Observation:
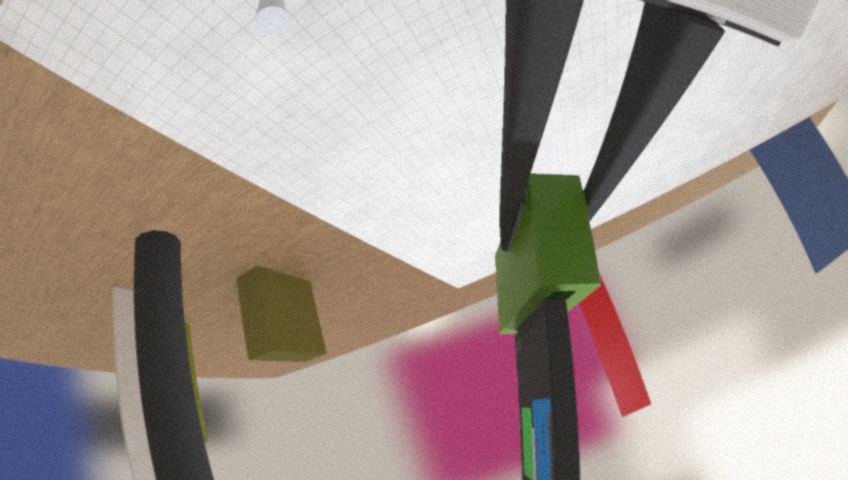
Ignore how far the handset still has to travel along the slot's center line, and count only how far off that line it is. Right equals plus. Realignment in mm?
2.3 mm
